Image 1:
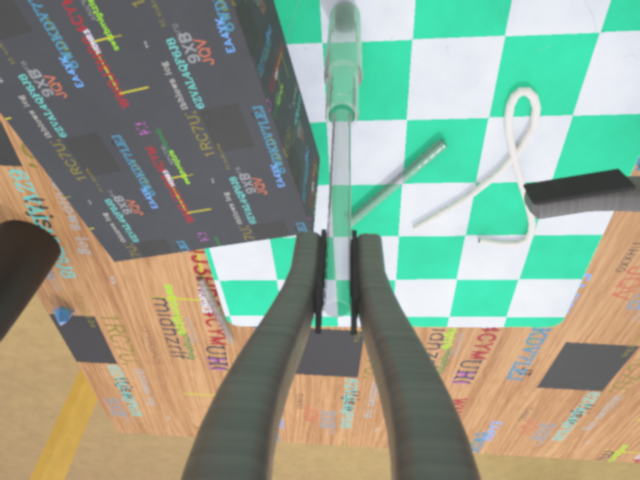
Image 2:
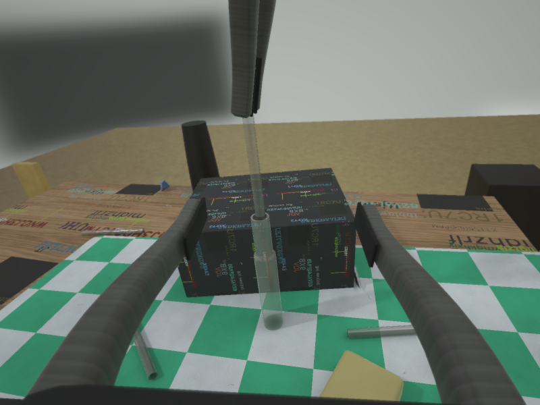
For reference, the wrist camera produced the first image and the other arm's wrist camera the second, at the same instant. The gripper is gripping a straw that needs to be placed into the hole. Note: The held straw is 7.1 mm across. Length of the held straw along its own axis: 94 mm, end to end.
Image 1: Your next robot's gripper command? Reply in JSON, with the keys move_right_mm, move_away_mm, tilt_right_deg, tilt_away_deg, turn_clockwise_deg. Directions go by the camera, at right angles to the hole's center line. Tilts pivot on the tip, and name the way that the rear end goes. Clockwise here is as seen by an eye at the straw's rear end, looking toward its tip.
{"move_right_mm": -0.1, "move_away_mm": 0.7, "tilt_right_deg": 0, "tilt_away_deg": 0, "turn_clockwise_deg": 0}
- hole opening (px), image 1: (341, 116)
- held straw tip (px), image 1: (341, 117)
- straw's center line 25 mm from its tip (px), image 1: (340, 153)
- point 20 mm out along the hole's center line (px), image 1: (340, 144)
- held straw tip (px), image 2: (260, 214)
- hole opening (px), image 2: (259, 216)
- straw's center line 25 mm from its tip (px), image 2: (256, 182)
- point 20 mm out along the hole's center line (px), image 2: (256, 191)
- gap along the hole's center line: 1.9 mm
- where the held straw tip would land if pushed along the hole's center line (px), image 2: (260, 216)
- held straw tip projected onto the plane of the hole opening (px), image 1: (342, 114)
